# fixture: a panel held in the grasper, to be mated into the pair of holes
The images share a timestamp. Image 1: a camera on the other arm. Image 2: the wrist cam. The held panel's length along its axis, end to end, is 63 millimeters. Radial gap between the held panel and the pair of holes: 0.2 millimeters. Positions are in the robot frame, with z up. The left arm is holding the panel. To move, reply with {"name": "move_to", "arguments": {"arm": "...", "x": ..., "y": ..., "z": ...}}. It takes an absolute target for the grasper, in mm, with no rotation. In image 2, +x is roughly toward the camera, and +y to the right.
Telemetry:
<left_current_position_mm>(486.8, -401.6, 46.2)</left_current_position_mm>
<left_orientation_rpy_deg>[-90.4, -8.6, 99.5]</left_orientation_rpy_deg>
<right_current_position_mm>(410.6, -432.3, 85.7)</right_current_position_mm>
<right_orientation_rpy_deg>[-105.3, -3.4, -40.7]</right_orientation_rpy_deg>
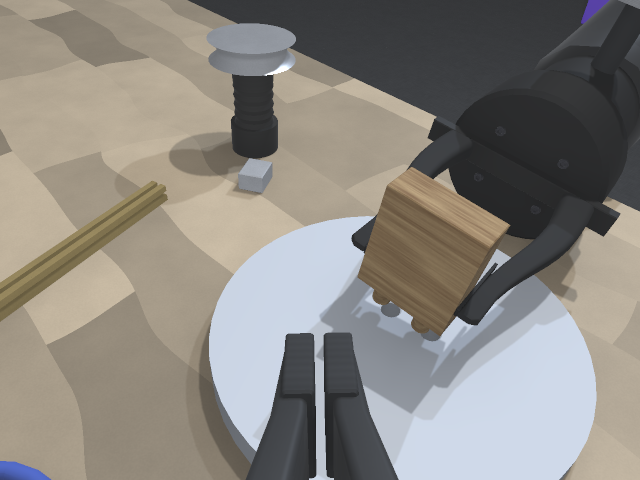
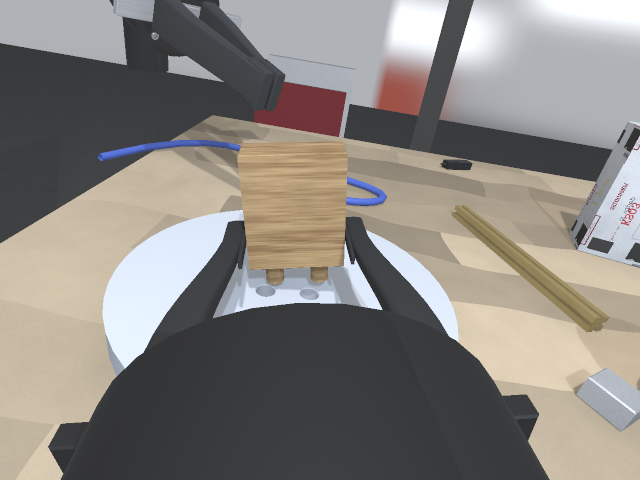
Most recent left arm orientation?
[-90.4, -8.6, 99.5]
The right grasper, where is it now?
(410.6, -432.3, 85.7)
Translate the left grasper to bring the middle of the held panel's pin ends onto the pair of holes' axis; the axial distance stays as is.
{"name": "move_to", "arguments": {"arm": "left", "x": 490.8, "y": -405.0, "z": 46.2}}
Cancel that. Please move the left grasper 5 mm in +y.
{"name": "move_to", "arguments": {"arm": "left", "x": 486.8, "y": -396.6, "z": 46.2}}
